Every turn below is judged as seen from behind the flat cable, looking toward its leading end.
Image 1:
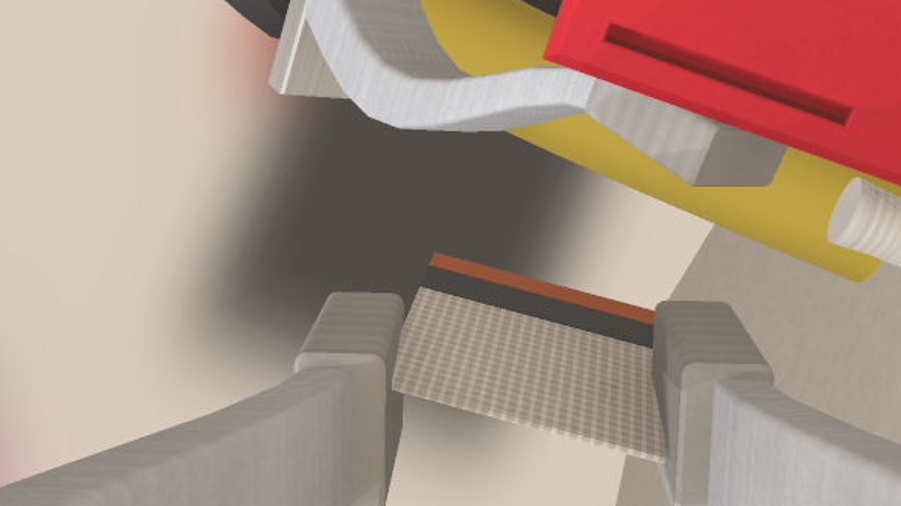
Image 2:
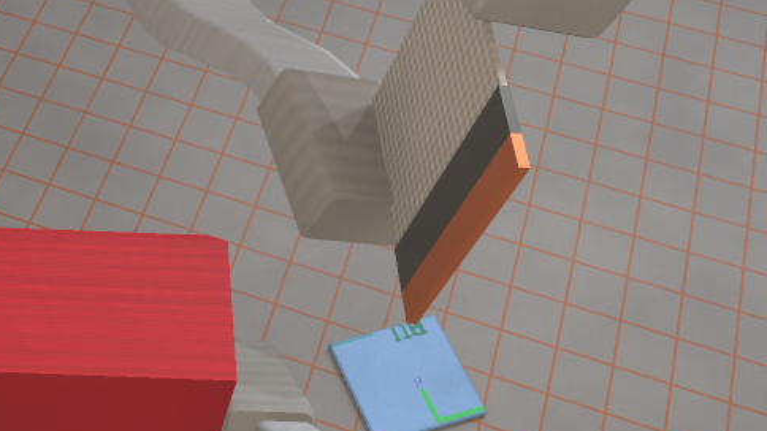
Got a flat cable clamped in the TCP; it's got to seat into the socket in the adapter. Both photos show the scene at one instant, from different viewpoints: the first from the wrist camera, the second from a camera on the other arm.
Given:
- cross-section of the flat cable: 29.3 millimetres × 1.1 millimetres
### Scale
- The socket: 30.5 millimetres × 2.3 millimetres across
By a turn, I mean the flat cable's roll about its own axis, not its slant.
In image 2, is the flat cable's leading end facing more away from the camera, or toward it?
toward
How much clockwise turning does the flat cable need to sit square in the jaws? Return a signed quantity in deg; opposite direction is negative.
-12
